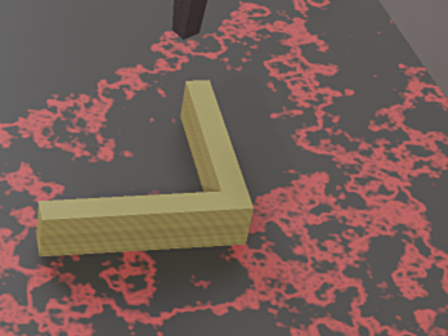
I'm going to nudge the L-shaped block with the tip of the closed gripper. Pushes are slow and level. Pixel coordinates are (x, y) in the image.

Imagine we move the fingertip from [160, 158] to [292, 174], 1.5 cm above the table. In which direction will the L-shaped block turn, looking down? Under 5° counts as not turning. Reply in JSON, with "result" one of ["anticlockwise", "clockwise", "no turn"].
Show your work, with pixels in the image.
In the image, it goes mostly right.
The center of mass is at [176, 189].
The push's line passes above the center of mass.
Pushing right, above the center of mass, turns it clockwise.
Answer: {"result": "clockwise"}
